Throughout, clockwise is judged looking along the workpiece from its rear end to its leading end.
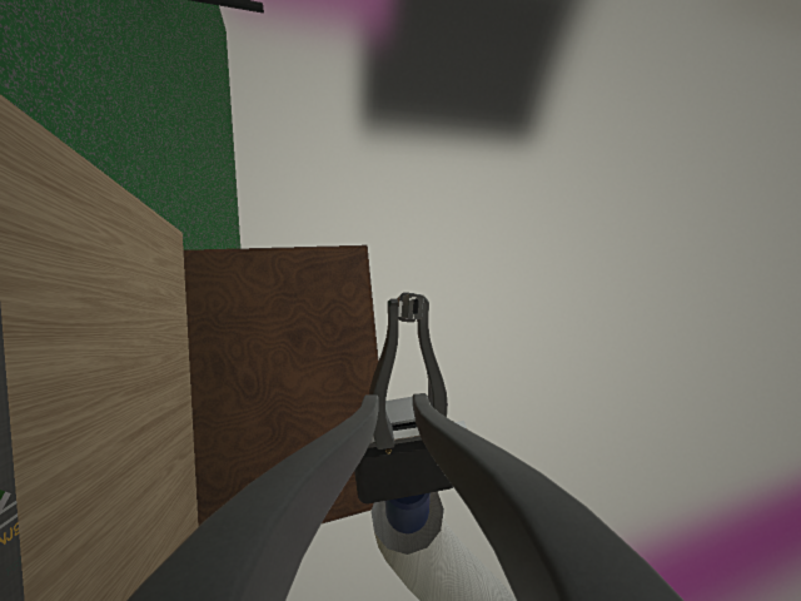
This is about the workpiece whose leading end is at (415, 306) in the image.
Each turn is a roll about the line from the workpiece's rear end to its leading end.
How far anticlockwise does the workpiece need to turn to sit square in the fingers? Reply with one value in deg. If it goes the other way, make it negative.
-11
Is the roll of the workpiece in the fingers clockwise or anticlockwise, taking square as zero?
Anticlockwise
